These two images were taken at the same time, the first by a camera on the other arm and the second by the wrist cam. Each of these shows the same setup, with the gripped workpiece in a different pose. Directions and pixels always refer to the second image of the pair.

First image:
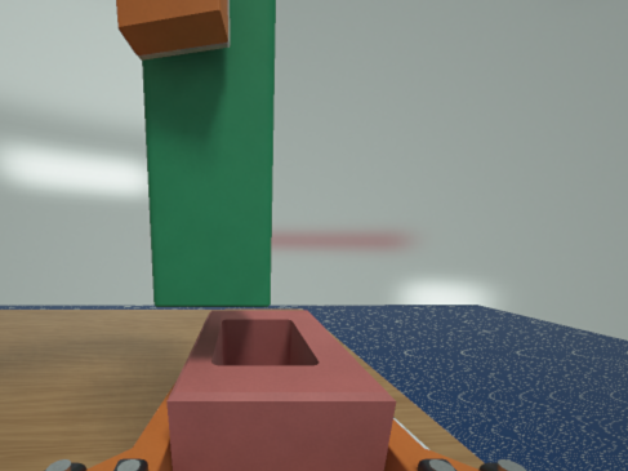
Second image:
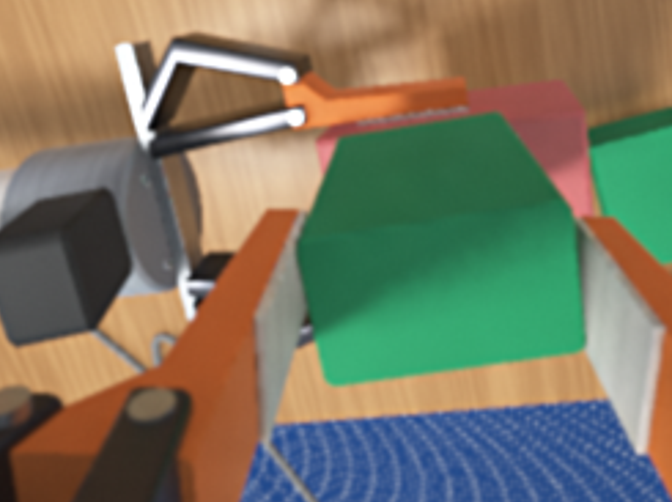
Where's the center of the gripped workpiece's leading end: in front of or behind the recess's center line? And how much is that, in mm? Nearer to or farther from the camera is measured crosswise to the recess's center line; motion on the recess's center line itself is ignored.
In front, 13 mm
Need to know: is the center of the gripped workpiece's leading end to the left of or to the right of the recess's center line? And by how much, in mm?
Left, 9 mm
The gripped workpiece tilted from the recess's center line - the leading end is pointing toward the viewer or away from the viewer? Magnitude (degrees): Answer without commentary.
Away, 2°
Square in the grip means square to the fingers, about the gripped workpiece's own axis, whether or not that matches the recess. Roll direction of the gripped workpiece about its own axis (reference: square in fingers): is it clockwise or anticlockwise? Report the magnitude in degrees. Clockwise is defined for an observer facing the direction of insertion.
Anticlockwise, 11°
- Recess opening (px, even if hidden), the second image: (449, 199)

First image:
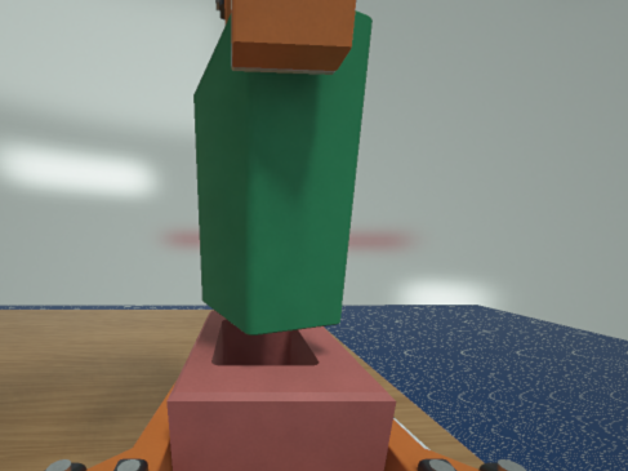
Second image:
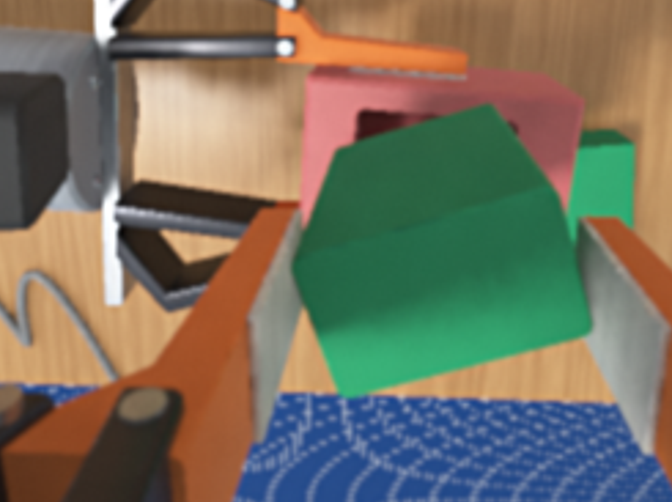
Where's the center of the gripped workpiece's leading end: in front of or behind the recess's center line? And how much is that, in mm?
In front, 1 mm
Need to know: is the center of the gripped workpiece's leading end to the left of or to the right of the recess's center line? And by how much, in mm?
Left, 2 mm
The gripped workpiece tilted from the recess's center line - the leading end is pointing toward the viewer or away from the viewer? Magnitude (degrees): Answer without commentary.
0°
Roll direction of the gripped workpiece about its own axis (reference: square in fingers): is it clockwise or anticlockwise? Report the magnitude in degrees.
Anticlockwise, 18°
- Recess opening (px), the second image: (432, 163)

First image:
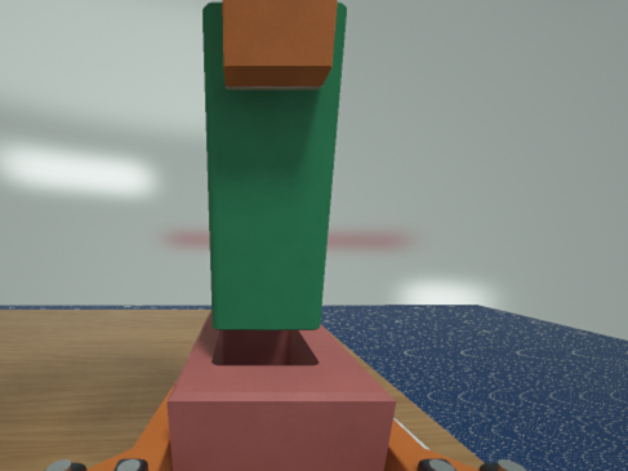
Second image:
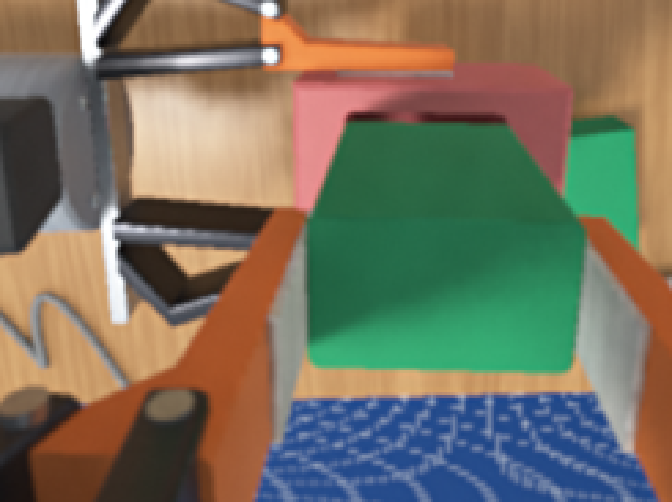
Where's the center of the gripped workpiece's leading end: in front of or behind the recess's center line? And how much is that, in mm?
0 mm
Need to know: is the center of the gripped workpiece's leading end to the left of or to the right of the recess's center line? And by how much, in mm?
0 mm
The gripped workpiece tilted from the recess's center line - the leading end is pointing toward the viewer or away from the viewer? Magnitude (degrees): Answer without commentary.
0°
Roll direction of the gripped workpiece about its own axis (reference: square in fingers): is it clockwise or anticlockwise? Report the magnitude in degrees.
0°
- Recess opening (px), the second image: (424, 162)

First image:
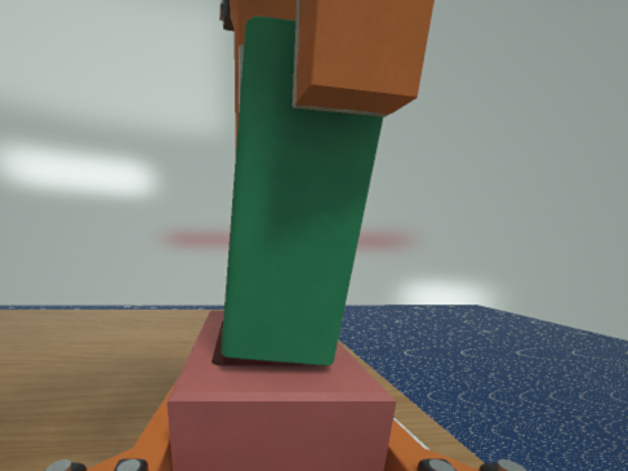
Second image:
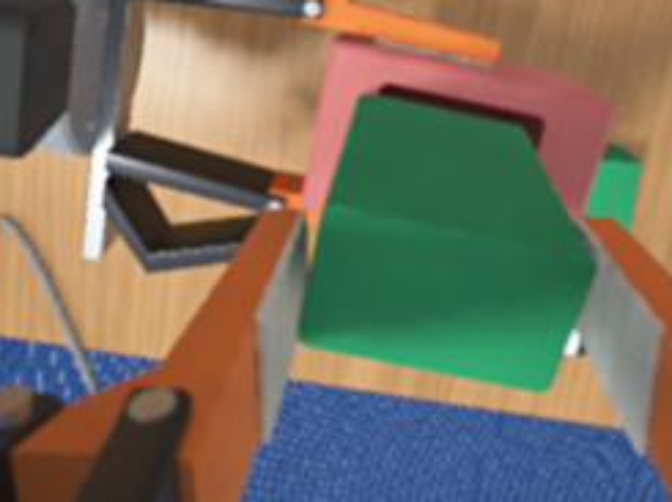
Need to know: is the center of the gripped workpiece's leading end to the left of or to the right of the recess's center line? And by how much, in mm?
Left, 7 mm
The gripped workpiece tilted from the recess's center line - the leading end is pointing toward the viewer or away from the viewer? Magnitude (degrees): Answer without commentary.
Toward, 5°
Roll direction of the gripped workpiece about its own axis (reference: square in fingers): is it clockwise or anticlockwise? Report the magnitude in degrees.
Clockwise, 11°
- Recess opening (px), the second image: (451, 150)
